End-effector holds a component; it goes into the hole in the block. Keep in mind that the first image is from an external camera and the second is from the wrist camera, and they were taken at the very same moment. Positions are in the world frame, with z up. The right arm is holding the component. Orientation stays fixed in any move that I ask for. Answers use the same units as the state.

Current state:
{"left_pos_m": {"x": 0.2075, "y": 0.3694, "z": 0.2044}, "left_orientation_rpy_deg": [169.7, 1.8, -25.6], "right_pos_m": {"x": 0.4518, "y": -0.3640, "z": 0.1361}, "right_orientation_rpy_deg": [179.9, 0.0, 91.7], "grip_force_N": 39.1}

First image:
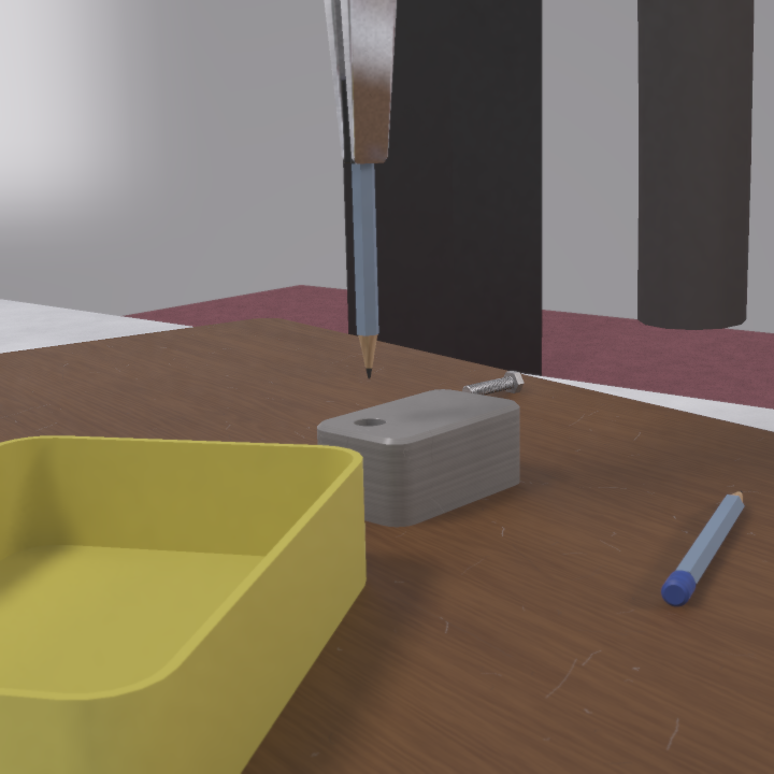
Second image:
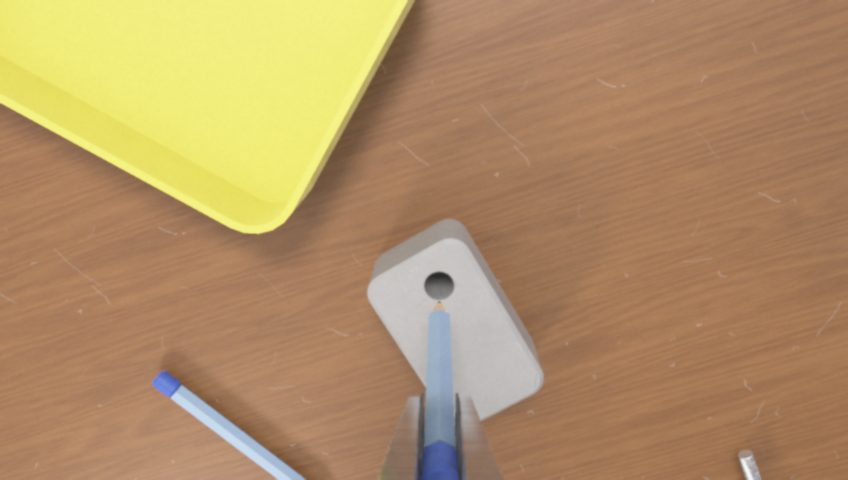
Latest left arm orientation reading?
[169.7, 1.8, -25.6]
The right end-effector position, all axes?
{"x": 0.4518, "y": -0.3640, "z": 0.1361}
